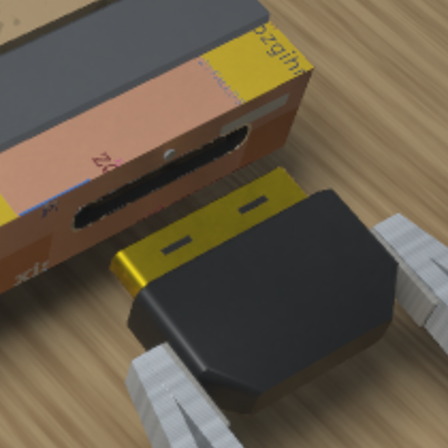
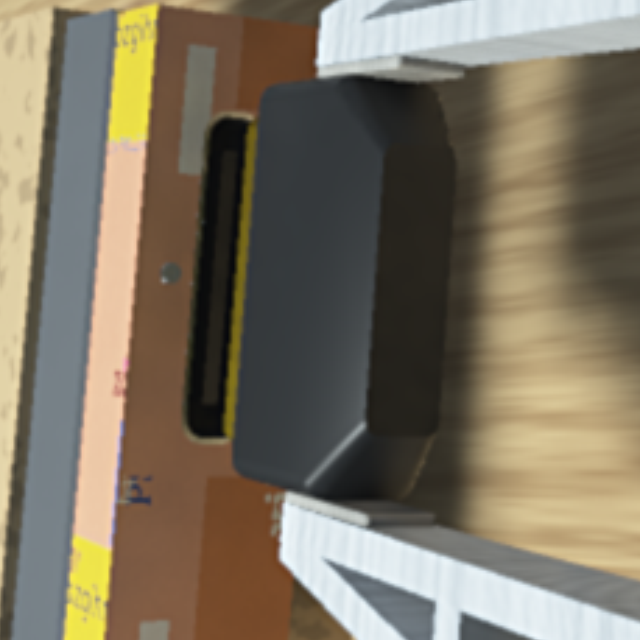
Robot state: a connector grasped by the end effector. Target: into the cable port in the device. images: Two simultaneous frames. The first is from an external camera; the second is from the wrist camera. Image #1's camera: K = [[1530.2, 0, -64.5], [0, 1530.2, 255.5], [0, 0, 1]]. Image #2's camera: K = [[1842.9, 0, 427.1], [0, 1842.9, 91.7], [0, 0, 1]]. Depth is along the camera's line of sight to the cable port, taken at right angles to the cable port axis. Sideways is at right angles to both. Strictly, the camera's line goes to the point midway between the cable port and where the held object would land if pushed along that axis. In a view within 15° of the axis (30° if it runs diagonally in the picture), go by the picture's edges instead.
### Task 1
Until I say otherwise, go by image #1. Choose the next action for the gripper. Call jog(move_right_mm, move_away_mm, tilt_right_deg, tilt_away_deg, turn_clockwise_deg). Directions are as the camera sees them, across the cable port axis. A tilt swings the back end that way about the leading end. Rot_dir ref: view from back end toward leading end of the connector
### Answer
jog(-0.1, 0.0, 0, 0, 0)
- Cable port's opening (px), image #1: [162, 176]
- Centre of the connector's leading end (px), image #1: [197, 216]
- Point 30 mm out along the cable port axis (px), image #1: [293, 333]
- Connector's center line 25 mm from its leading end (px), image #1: [308, 350]
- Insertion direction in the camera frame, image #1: [-0.53, -0.73, 0.44]
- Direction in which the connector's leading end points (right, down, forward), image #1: [-0.53, -0.73, 0.43]
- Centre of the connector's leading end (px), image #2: [259, 278]
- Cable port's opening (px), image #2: [223, 276]
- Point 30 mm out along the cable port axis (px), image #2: [373, 288]
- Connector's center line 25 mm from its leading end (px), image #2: [394, 288]
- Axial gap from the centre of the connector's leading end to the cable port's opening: 8 mm
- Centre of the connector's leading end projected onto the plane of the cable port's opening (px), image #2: [223, 275]
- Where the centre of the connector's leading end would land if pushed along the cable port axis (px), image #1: [163, 176]
